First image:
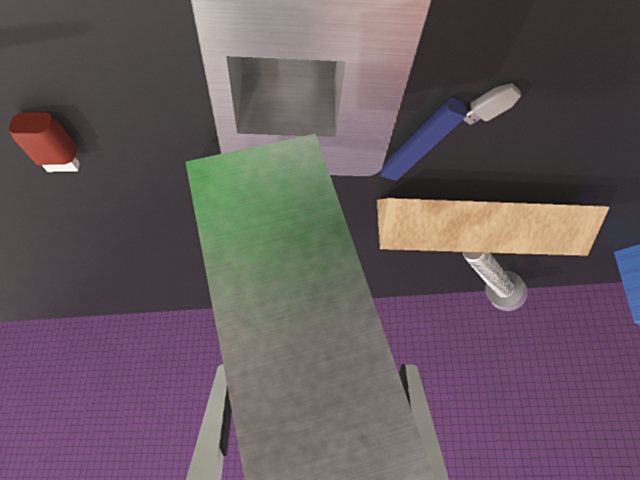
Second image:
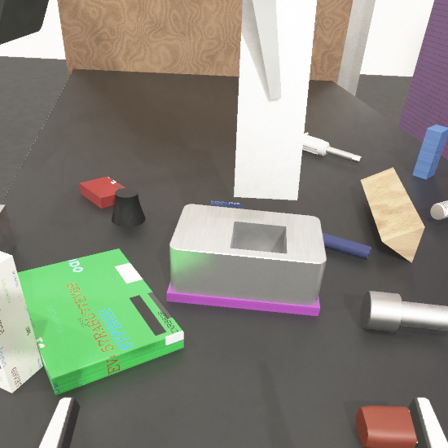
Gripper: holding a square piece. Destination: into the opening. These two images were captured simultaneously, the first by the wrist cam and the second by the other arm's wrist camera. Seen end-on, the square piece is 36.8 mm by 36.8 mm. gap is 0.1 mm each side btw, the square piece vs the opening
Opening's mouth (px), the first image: (286, 100)
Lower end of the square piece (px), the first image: (258, 185)
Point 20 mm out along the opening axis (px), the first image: (284, 148)
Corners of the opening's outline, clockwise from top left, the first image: (226, 56), (345, 61), (335, 137), (237, 133)
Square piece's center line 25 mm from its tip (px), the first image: (277, 254)
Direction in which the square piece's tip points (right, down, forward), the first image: [-0.26, -0.86, 0.44]
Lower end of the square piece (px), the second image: (263, 193)
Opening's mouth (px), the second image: (259, 236)
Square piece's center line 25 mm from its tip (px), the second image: (266, 151)
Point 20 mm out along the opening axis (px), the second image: (262, 209)
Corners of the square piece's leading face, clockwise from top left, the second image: (234, 187), (290, 190), (297, 200), (233, 196)
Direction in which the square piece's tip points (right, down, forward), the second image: [-0.05, 0.93, 0.37]
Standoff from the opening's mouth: 34.8 mm
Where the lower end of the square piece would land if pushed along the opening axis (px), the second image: (258, 242)
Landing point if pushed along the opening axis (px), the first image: (264, 99)

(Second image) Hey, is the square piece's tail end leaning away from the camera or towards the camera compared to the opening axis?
Away

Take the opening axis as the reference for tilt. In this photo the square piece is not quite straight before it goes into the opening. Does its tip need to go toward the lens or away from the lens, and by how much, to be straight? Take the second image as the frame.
Away from the lens, 15.2°

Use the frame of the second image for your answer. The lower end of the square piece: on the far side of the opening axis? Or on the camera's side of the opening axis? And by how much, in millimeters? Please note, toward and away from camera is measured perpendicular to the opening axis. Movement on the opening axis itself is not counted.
7.6 mm to the camera's side

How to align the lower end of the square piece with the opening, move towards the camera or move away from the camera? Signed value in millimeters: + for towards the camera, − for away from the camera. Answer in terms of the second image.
-7.6

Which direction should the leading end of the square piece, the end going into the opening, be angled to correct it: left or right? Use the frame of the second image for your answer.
left

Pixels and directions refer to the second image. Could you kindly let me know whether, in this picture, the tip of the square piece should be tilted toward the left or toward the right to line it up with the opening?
The tip should be tilted toward the left.

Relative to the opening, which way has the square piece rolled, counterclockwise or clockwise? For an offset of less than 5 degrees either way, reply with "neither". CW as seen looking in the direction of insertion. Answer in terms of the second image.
neither

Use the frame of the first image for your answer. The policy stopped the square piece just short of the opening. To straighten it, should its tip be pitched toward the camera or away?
Its tip should be pitched toward the camera.
